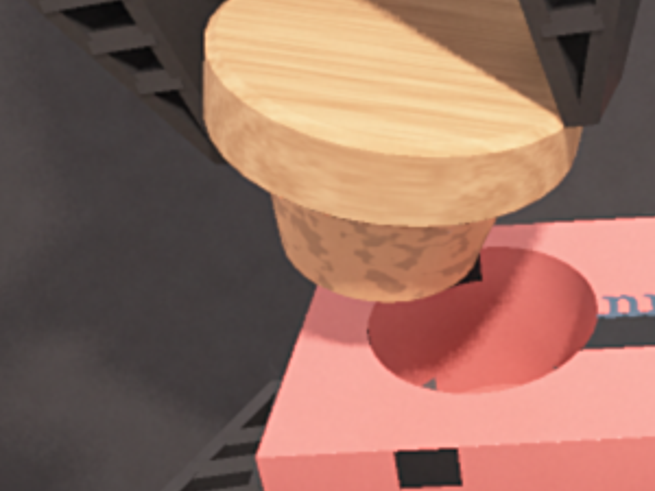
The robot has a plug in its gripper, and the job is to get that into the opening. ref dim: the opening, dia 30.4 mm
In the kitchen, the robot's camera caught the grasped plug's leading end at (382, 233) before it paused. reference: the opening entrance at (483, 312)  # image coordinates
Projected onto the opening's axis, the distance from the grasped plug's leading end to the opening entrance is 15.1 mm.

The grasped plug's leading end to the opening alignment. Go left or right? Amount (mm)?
Right, 11.2 mm
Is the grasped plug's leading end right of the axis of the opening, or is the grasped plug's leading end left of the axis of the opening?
Left
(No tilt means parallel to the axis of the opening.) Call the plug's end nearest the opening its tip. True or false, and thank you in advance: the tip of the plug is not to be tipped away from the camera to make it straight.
True
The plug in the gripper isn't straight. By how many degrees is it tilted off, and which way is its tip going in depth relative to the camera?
7.8°, tip away from the camera
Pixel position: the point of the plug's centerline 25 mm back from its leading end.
(406, 55)
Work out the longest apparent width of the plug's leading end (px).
197 px
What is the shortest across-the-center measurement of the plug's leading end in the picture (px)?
125 px
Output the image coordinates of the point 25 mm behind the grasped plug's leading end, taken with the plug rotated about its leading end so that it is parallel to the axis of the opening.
(353, 43)
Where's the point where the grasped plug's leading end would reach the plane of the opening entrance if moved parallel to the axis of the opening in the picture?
(398, 332)
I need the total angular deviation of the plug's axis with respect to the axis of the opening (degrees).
15.0°
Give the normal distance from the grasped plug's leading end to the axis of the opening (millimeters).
11.3 mm
